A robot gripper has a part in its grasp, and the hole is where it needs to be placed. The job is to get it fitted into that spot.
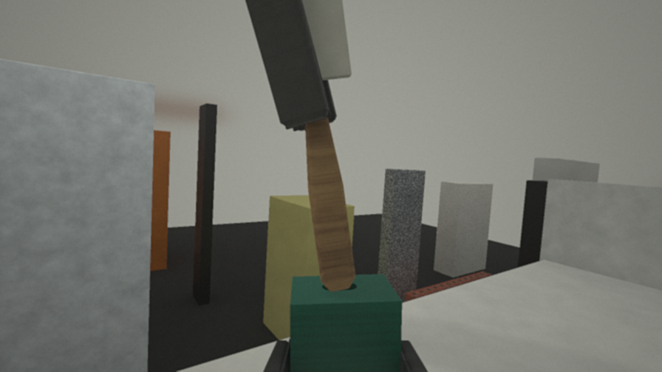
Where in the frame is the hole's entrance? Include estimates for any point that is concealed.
[339, 286]
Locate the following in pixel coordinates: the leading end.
[339, 288]
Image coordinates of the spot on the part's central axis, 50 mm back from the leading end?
[321, 159]
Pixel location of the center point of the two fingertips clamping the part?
[311, 124]
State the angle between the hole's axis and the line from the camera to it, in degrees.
67°
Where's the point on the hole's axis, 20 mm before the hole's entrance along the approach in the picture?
[339, 244]
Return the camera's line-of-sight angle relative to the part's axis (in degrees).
67°
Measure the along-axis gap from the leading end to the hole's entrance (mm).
10 mm
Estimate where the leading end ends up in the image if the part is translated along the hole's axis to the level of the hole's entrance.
[339, 313]
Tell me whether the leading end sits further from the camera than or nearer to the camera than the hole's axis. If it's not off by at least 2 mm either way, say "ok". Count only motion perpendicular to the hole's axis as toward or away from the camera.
Nearer
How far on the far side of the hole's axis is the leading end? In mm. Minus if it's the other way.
-25
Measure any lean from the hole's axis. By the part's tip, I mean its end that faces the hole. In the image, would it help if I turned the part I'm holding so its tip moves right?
No
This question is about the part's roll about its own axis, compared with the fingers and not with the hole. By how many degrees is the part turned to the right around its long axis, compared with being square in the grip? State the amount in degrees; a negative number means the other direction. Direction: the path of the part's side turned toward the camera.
+18
